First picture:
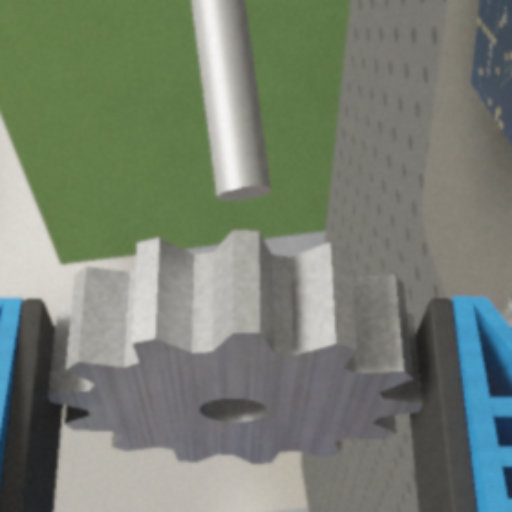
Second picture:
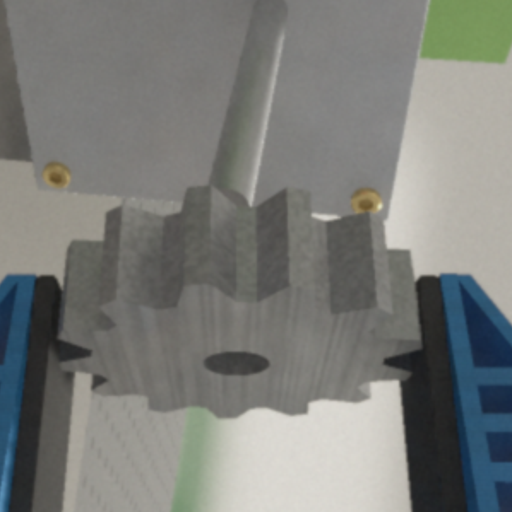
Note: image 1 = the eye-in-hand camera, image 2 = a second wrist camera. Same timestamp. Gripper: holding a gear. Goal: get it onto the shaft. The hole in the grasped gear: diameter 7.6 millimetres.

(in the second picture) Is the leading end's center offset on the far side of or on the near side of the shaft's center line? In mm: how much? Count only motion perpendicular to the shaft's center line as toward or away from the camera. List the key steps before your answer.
The second picture: leading end at x=236, y=278, shaft at x=226, y=207
The first picture: leading end at x=233, y=322, shaft at x=244, y=193
Let g be the gap along the axis, d the offset away from the second picture's camera, and s the offset to the right in the second picture
s ≈ 3.0 mm
In the second picture it looks 8.0 mm out along the axis: 0.63 g + 0.78 d - 0.02 s = 8.0
In the first picture it looks 14.6 mm out along the axis: 0.97 g - 0.23 d - 0.05 s = 14.6
Solving: g = 14.8 mm, d = -1.6 mm
So: 1.6 mm to the near side

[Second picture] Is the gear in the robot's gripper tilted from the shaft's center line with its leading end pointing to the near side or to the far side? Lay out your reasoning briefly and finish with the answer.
If it were straight, the gear would be seen about 44° from end-on
It's seen about 63° from end-on
Its rear end leans 63 - 44 = 19° to the far side, so its leading end points to the near side
So: Near side

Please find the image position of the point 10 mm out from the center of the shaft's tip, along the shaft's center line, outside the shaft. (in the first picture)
x=255, y=277

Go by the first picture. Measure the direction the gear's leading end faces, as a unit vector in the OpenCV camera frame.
[0.03, -0.89, 0.45]

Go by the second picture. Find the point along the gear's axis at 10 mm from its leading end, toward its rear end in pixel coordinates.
x=236, y=357

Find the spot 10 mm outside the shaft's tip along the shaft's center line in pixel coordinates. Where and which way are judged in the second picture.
x=215, y=257

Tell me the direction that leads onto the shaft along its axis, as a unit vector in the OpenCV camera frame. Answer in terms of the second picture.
[0.17, -0.68, 0.71]

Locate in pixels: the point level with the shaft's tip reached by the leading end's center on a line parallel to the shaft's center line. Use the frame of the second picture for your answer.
x=250, y=202

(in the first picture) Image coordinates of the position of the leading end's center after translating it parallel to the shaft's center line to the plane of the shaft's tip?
x=217, y=199
